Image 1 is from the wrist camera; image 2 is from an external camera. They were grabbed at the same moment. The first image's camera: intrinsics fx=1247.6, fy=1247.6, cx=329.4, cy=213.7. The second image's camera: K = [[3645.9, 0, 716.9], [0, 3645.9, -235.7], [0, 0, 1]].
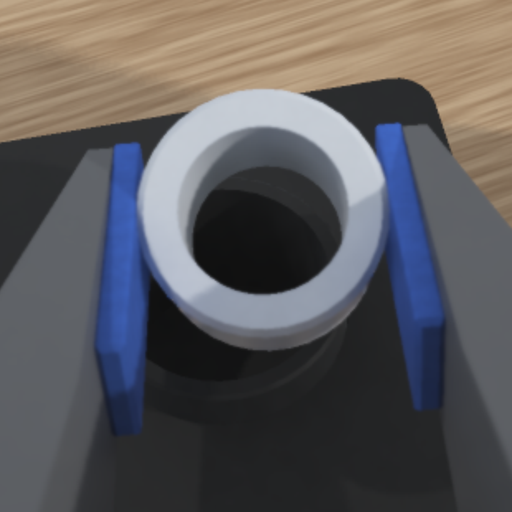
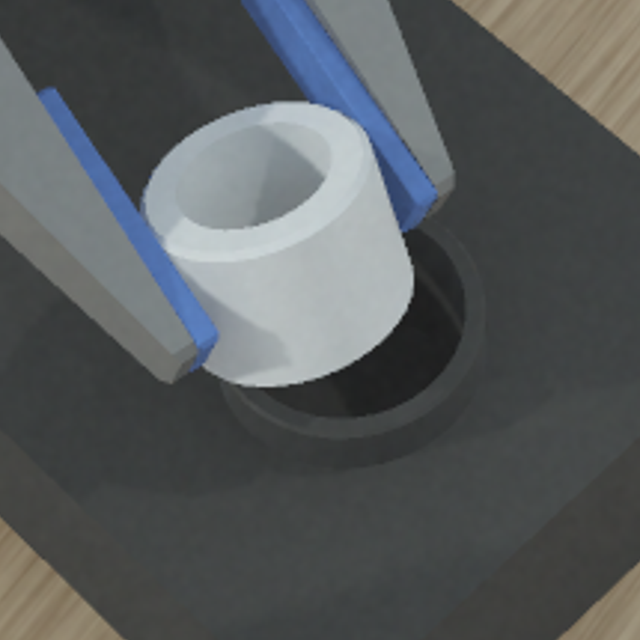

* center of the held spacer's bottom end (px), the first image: (267, 239)

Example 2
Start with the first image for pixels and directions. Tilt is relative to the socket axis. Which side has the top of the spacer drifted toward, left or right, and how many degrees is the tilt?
Left, 2°

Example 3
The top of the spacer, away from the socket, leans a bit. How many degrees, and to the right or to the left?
2° to the left
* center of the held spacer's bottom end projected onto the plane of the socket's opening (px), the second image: (306, 342)
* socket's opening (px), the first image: (221, 280)
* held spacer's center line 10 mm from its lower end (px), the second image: (271, 223)
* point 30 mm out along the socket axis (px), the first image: (200, 101)
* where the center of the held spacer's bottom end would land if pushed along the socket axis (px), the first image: (269, 276)
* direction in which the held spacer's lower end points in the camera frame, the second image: [0.21, 0.81, 0.54]
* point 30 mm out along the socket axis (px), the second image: (325, 143)
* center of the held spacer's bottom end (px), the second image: (300, 303)

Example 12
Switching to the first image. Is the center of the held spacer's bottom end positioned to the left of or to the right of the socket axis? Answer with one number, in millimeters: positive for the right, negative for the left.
4.9

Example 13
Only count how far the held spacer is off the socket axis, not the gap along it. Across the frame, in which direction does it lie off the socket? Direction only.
right

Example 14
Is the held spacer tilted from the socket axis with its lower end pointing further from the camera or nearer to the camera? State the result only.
further
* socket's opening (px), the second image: (348, 312)
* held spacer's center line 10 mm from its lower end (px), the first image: (264, 221)
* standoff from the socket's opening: 7.3 mm

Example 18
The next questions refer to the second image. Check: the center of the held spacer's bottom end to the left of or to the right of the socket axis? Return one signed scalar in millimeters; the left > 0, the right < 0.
4.2
